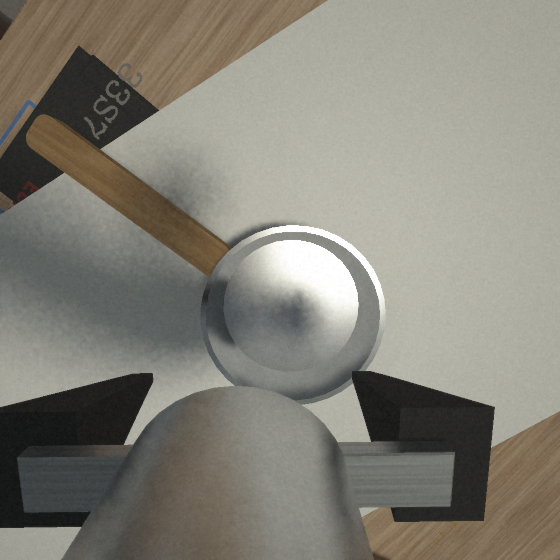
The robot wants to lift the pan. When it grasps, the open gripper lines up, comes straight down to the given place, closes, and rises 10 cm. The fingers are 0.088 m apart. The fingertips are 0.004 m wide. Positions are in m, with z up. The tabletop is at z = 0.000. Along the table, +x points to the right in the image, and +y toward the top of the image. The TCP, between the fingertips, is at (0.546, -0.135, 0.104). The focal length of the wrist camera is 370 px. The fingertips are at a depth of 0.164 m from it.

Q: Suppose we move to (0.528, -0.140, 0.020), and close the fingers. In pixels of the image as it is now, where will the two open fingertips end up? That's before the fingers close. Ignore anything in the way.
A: (167, 331) and (299, 330)

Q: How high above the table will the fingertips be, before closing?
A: 0.020 m

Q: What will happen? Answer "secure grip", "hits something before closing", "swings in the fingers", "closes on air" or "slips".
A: swings in the fingers
